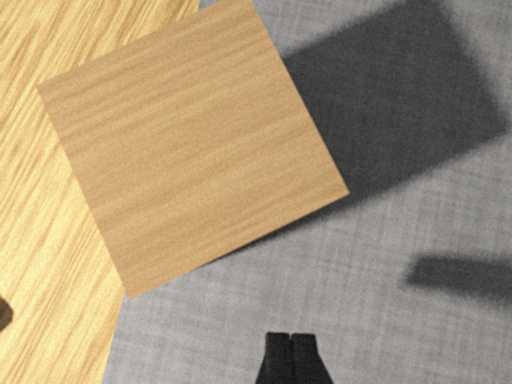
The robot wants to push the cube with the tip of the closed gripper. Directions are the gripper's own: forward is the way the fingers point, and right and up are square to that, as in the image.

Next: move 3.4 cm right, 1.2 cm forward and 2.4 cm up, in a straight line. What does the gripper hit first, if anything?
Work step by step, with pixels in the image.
Path of the gripper's tip: [289, 347] to [409, 256]
Height above the table: 4.6 cm to 4.6 cm
Nothing is in the way.
Answer: Nothing

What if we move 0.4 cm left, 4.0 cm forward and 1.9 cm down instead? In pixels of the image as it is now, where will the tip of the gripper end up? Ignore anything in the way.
[270, 314]
